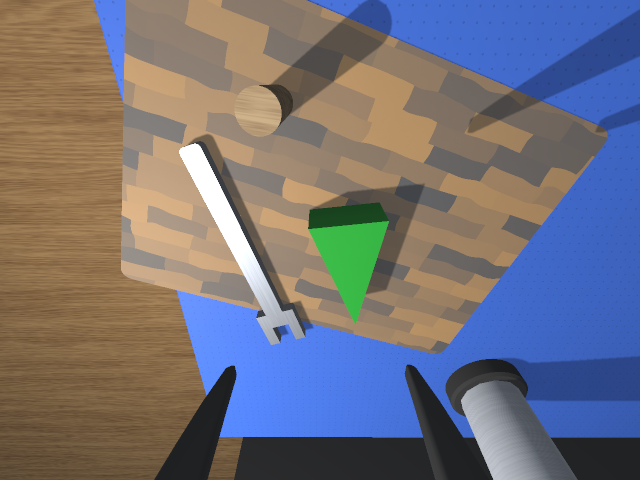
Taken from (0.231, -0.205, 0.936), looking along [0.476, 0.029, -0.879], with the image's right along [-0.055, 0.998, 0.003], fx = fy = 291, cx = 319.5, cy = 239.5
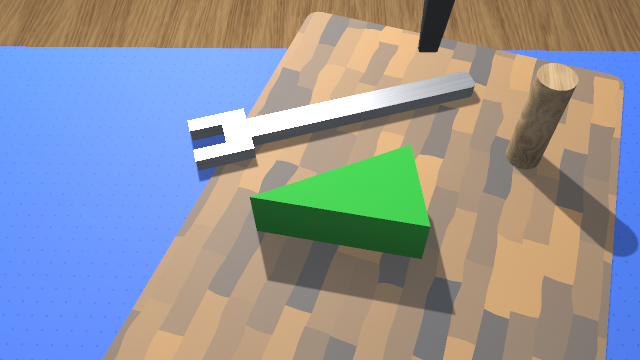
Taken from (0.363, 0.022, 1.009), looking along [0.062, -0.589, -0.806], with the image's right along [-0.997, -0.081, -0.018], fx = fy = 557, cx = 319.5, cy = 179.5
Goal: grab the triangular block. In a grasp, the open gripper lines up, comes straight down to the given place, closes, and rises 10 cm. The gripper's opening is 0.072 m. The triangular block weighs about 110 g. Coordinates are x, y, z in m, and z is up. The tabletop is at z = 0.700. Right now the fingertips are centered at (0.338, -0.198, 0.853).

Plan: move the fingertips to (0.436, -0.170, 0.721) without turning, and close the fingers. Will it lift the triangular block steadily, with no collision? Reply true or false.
false

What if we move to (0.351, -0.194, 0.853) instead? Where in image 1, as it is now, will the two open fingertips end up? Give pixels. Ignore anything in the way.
(247, 390) and (409, 389)

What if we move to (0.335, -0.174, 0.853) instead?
(294, 368) and (464, 367)
